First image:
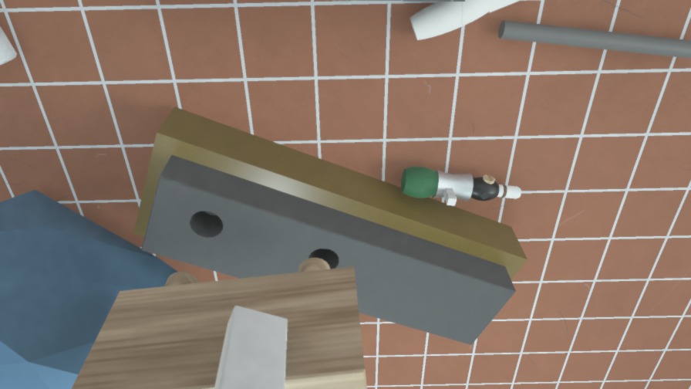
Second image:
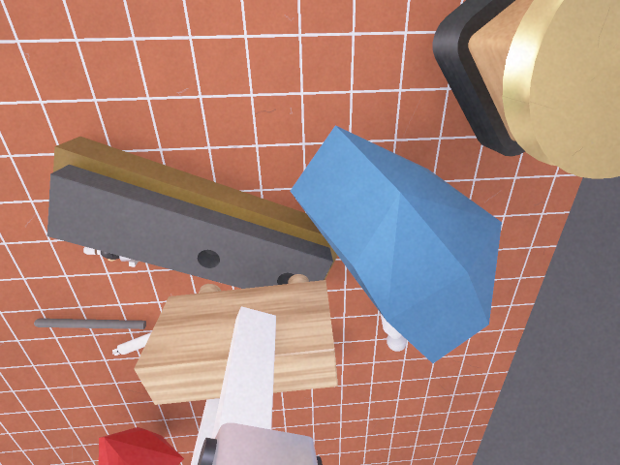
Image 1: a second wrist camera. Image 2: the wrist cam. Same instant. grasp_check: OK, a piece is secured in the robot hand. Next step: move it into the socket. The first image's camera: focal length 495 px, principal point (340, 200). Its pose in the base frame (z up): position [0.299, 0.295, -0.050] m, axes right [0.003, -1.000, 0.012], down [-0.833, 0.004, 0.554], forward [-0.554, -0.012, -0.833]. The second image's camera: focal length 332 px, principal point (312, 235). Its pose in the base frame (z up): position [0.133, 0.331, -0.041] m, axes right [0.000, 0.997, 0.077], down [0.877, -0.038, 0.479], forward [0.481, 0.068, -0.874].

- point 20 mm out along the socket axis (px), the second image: (244, 301)
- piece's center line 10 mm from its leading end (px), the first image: (244, 302)
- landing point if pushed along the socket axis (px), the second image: (256, 268)
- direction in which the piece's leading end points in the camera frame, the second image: [-0.04, -0.52, 0.85]
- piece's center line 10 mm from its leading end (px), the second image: (251, 304)
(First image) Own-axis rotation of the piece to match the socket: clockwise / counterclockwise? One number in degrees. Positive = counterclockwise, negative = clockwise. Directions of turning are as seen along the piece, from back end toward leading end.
-28.1
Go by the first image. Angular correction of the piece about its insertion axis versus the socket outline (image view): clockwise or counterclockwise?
clockwise
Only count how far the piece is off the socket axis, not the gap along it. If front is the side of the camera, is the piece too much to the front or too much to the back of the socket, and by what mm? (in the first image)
Too much to the back, 2 mm.
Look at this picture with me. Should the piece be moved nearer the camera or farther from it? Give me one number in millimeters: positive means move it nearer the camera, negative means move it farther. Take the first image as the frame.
+2 mm
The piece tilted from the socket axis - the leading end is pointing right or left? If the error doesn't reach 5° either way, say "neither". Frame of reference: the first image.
neither
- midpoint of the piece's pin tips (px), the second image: (254, 286)
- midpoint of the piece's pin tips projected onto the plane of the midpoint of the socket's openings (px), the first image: (255, 245)
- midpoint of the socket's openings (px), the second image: (249, 270)
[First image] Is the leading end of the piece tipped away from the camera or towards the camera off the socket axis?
away
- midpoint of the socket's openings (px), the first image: (266, 243)
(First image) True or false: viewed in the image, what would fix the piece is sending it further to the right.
True
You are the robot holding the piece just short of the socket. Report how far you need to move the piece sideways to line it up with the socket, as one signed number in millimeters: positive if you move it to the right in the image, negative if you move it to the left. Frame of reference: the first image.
+3 mm
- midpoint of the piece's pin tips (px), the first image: (248, 275)
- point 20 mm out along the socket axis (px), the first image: (257, 294)
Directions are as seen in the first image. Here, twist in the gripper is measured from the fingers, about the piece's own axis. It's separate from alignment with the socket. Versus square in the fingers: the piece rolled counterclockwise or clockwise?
counterclockwise
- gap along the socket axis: 12 mm
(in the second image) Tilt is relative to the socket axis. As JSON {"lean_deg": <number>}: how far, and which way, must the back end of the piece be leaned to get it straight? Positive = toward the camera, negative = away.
{"lean_deg": 2.8}
